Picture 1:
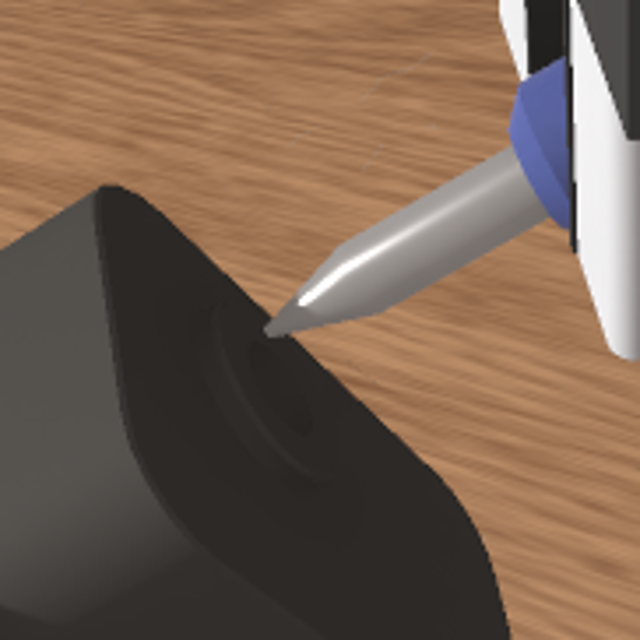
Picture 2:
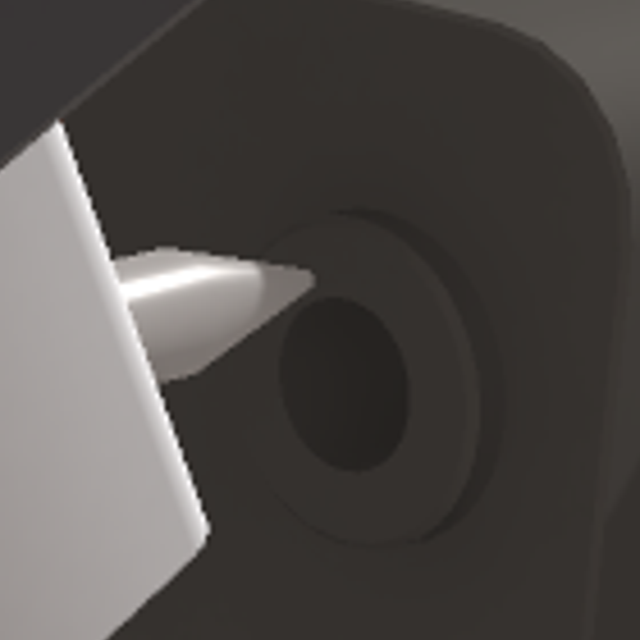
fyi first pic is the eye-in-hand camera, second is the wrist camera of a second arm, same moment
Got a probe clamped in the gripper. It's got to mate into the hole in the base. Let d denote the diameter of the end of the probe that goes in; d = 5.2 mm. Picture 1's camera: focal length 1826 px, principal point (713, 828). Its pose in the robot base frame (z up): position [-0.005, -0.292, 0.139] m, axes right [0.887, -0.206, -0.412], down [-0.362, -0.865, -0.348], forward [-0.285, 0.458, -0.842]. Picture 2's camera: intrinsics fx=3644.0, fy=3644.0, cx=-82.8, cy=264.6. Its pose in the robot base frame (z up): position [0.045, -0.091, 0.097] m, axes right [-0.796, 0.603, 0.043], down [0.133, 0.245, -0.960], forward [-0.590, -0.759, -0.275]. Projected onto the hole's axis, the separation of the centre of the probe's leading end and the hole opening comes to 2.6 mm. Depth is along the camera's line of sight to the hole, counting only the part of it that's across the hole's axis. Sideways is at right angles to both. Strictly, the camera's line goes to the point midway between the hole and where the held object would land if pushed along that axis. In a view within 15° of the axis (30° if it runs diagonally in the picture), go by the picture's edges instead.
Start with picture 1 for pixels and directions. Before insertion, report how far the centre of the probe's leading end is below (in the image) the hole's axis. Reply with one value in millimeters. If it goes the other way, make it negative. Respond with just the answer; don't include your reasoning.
-3.7
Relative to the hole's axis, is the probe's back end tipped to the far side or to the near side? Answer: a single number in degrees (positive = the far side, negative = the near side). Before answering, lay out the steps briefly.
If it were straight, the probe would be seen about 70° from end-on
It's seen about 71° from end-on
Its back end leans 71 - 70 = 1° to the far side, so its leading end points to the near side
So: 1
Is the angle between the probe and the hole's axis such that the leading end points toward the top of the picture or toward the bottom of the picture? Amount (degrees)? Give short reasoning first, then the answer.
Leading end at (267, 332)
20 mm back along its center line: (510, 193)
If it were straight, that would be at (507, 190)
The difference has a component of 4.1 px toward the bottom of the picture
At about 15.69 px/mm, that's 4.1 / 15.69 = 0.3 mm
Its back end leans asin(0.3 / 20) = 1° that way, so its leading end points toward the top of the picture
So: up, 1 deg
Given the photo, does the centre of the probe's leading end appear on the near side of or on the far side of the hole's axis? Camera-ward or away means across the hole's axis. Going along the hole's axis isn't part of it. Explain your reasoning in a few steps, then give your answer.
Picture 1: leading end at (267, 332), hole at (280, 388)
Picture 2: leading end at (307, 279), hole at (343, 384)
Let g be the gap along the axis, d the offset away from picture 1's camera, and s the offset downward in picture 1
s ≈ -3.7 mm
In picture 1 it looks 1.3 mm out along the axis: 0.94 g + 0.35 d = 1.3
In picture 2 it looks -4.6 mm across the axis (down is positive): 0.92 d + 0.4 s = -4.6
Solving: g = 2.6 mm, d = -3.4 mm
So: near side
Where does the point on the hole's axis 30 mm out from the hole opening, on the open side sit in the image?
(634, 182)
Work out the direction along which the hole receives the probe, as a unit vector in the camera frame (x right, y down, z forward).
[-0.87, 0.41, 0.26]
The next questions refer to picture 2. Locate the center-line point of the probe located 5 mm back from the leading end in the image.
(222, 300)
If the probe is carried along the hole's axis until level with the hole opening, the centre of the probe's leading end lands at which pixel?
(350, 269)
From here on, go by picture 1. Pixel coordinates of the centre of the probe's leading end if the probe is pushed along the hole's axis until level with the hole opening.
(237, 350)
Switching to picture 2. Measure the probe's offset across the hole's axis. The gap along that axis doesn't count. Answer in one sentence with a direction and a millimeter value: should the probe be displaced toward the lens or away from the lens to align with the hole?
It should be displaced 2.0 mm away from the lens.
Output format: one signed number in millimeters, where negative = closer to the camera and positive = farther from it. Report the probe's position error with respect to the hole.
-2.0
